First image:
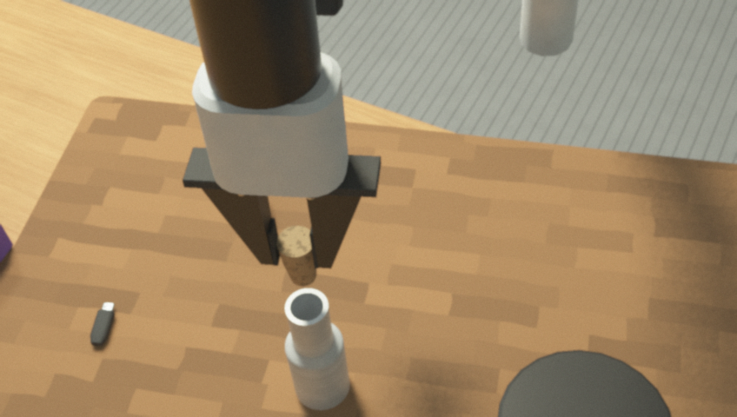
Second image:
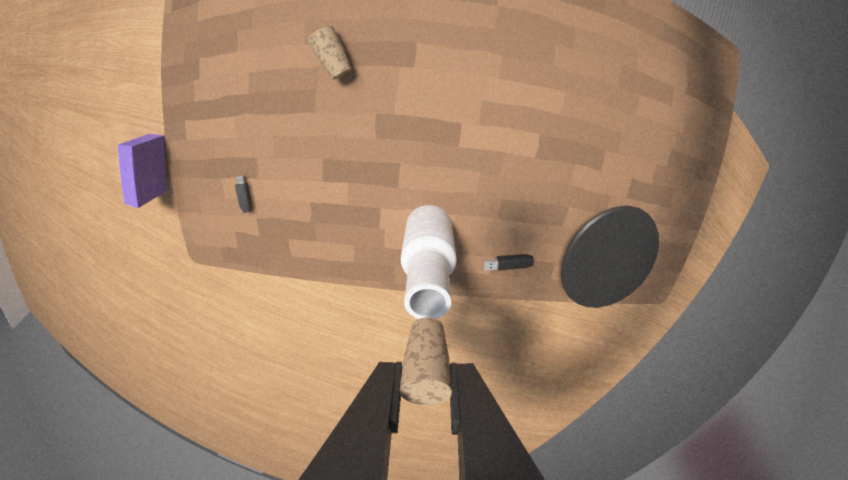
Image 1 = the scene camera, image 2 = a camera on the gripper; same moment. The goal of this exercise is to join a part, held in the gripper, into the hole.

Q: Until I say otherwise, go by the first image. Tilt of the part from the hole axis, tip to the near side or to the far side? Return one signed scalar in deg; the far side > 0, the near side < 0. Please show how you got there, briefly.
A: Tip at [303, 275]
30 mm back along its center line: [296, 246]
If it were straight, that would be at [297, 244]
The difference has a component of 2.2 px to the near side
At about 1.45 px/mm, that's 2.2 / 1.45 = 1.5 mm
Its rear end leans asin(1.5 / 30) = 3° that way, so its tip points to the far side
=> +3
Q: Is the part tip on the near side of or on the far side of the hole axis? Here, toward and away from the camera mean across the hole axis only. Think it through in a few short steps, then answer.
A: The first image: tip at [303, 275], hole at [306, 306]
The second image: tip at [427, 328], hole at [427, 303]
Let g be the gap along the axis, d the offset away from the first image's camera, and s the offset to the right in the first image
s ≈ 1.8 mm
In the first image it looks 18.1 mm out along the axis: 0.55 g + 0.84 d = 18.1
In the second image it looks 12.0 mm out along the axis: 0.64 g - 0.73 d - 0.24 s = 12.0
Solving: g = 25.2 mm, d = 5.1 mm
=> far side
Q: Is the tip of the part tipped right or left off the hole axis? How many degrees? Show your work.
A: Tip at [303, 275]
30 mm back along its center line: [296, 246]
If it were straight, that would be at [297, 244]
The difference has a component of 1.2 px left
At about 1.82 px/mm, that's 1.2 / 1.82 = 0.7 mm
Its rear end leans asin(0.7 / 30) = 1° that way, so its tip points right
=> right, 1°
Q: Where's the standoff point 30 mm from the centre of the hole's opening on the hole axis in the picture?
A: [301, 278]
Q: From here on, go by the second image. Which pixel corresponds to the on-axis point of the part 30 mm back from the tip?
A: [425, 381]
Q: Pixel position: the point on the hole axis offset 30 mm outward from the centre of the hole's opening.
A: [426, 343]
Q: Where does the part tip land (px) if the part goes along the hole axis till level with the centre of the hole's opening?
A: [428, 295]
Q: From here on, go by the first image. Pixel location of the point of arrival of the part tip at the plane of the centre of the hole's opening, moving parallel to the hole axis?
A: [308, 299]
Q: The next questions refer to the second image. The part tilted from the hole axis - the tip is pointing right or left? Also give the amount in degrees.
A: 0°
